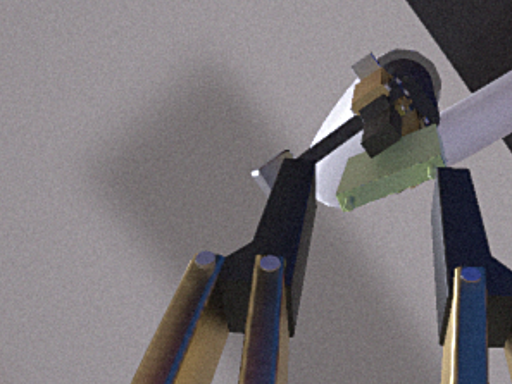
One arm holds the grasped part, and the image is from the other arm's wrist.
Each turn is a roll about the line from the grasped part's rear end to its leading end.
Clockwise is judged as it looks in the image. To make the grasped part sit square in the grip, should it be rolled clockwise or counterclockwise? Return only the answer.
counterclockwise

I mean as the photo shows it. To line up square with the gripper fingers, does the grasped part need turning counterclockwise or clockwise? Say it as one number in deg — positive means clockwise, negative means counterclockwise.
-13

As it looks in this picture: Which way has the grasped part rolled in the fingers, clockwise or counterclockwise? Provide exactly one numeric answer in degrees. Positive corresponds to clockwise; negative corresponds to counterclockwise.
13
